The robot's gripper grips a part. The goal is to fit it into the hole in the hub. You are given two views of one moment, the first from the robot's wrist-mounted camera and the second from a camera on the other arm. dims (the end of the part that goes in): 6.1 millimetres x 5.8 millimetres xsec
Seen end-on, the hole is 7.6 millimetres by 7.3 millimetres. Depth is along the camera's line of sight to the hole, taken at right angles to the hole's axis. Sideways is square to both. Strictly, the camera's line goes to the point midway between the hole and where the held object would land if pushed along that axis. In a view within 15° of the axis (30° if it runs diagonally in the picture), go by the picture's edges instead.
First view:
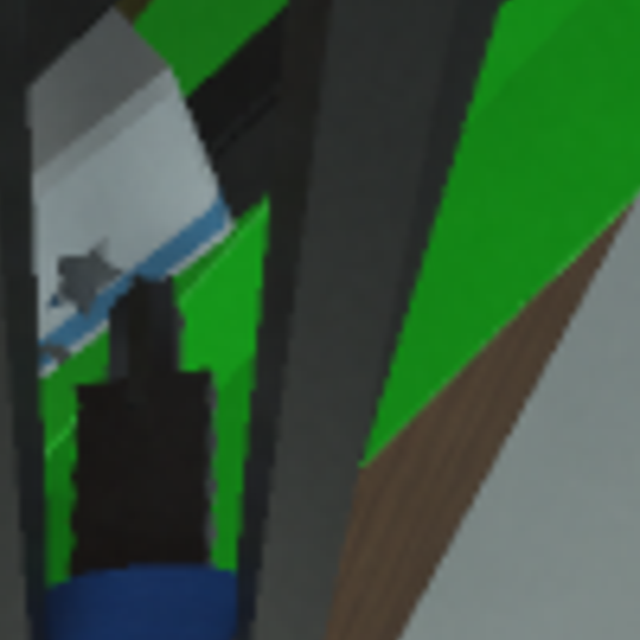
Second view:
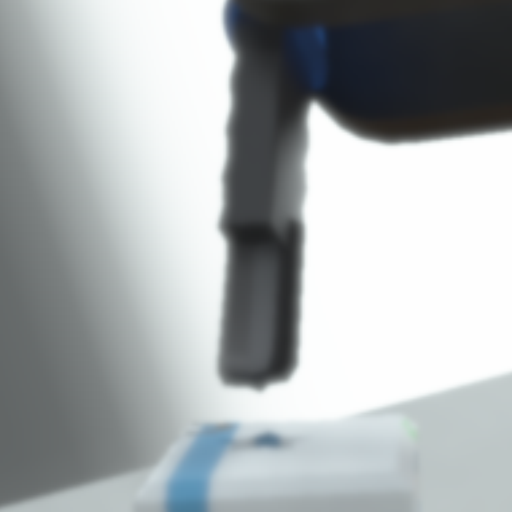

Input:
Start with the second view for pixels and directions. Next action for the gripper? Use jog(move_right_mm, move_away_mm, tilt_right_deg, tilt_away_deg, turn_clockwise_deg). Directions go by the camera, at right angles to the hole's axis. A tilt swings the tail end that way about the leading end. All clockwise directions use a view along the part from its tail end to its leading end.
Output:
jog(0.6, 3.2, -5, -32, -9)
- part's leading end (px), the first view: (148, 292)
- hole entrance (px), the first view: (84, 279)
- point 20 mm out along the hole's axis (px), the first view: (209, 430)
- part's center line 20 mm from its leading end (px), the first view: (143, 502)
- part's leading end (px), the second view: (253, 381)
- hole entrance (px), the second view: (264, 441)
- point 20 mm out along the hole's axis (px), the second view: (255, 168)
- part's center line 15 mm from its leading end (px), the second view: (265, 195)
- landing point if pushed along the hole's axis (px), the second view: (255, 450)
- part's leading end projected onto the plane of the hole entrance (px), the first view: (118, 255)
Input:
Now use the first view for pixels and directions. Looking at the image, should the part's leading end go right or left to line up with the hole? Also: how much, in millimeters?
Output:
3 mm left
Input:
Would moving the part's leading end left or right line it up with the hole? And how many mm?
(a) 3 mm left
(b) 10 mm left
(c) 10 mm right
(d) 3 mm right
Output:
a
